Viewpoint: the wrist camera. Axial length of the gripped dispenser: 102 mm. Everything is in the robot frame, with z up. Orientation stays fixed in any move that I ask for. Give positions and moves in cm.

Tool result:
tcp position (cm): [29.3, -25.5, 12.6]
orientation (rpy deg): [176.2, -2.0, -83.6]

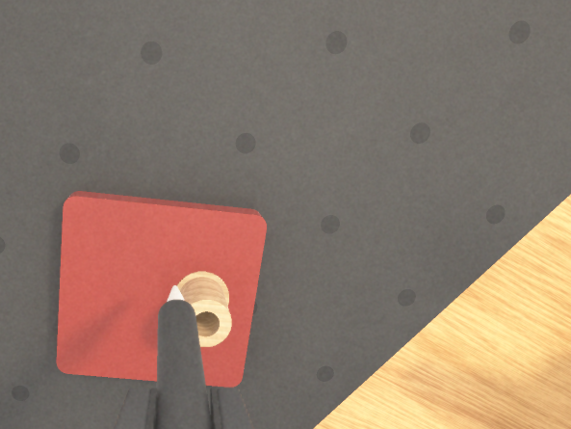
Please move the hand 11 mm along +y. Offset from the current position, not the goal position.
[0.0, 1.1, 0.0]
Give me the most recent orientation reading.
[176.2, -2.0, -83.6]
